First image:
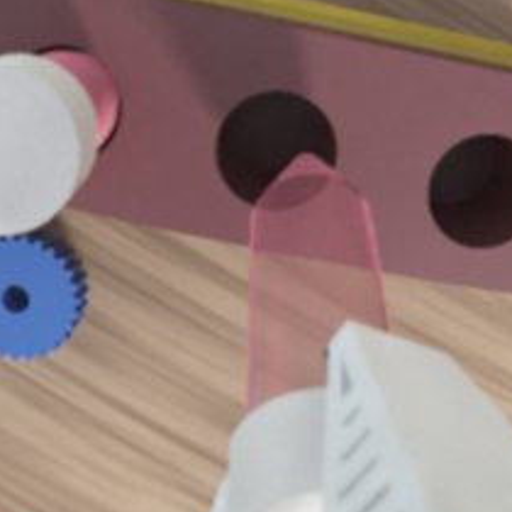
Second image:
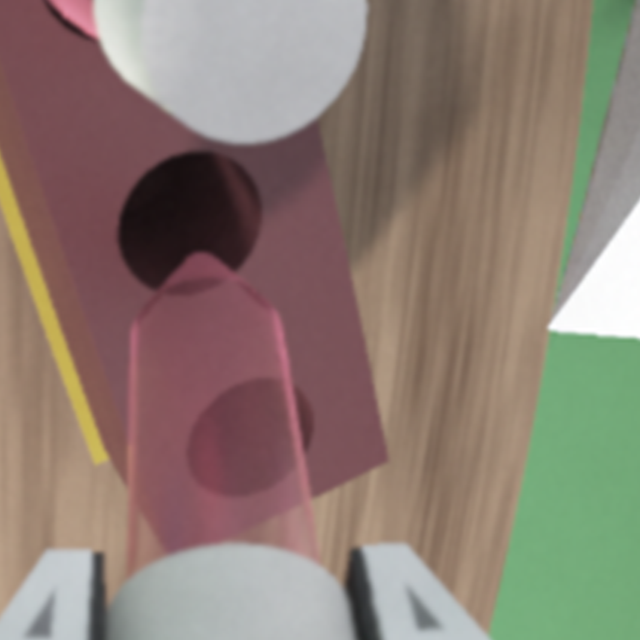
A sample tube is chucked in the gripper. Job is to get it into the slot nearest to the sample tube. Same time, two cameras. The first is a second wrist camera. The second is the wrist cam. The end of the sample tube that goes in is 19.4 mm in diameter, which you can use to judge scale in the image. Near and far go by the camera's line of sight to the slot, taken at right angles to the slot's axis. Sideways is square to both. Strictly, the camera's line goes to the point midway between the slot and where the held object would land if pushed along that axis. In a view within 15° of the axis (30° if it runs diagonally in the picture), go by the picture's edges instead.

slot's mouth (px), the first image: [276, 151]
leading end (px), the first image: [306, 165]
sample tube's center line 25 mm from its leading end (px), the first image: [313, 253]
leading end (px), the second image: [201, 267]
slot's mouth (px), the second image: [191, 224]
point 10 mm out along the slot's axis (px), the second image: [218, 250]
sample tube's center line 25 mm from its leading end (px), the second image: [209, 377]
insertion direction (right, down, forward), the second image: [-0.32, -0.25, 0.91]
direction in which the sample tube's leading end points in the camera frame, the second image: [0.00, -0.42, 0.91]
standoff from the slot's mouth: 0.24 cm
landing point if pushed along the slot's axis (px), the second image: [195, 261]
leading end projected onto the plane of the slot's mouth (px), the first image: [305, 162]

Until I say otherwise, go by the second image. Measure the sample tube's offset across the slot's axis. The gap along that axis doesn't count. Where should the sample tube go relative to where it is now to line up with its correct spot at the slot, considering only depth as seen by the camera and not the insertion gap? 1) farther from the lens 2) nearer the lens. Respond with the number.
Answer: 2

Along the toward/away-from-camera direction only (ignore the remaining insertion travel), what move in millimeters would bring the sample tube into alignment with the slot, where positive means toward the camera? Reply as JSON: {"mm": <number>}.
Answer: {"mm": 4.6}

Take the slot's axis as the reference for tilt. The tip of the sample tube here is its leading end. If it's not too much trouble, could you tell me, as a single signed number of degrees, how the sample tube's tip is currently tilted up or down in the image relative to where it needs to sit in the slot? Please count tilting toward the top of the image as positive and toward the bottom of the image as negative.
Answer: +20°

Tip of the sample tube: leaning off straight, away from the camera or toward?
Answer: Away

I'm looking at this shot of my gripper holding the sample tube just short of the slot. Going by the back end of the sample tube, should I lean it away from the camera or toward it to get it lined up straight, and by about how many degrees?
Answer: Away from the camera, 6°

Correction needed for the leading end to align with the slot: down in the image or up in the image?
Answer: up

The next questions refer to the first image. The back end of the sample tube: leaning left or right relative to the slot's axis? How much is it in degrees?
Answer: 0 deg

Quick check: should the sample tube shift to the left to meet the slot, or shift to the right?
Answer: It should shift to the left.

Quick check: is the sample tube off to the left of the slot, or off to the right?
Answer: It's off to the right.
